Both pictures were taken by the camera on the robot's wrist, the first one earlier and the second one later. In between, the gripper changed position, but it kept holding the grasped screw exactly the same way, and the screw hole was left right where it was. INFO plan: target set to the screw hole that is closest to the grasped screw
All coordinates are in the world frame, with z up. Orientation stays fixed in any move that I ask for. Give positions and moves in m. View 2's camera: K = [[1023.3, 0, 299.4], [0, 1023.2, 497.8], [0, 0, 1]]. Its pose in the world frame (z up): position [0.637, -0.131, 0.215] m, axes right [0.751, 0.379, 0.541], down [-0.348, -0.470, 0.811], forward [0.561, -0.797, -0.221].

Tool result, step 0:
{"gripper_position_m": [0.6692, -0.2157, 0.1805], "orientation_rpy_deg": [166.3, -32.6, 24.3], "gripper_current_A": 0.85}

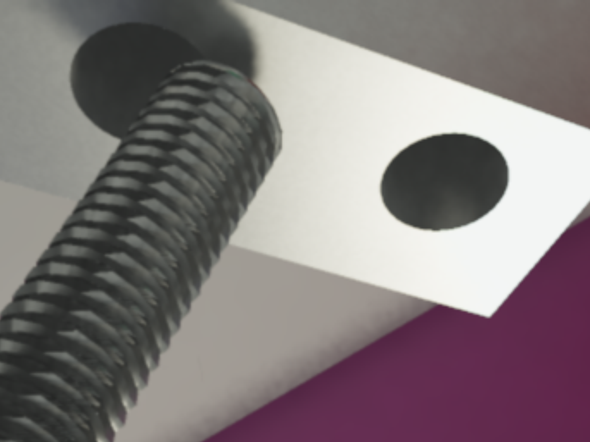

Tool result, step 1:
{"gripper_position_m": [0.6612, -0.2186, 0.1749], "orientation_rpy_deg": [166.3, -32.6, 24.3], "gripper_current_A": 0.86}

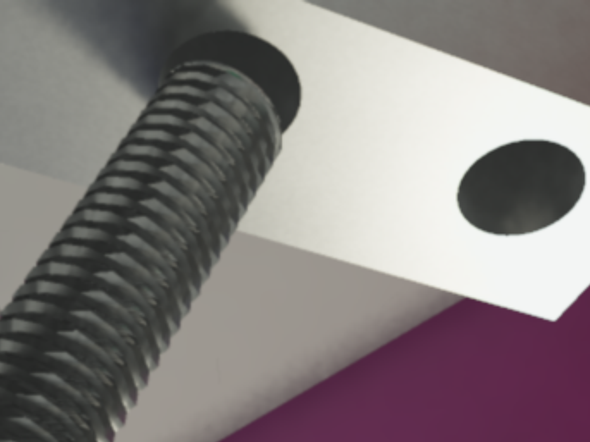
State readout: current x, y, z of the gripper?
[0.6612, -0.2186, 0.1749]
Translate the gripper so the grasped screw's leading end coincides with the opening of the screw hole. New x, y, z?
[0.6632, -0.2174, 0.1728]
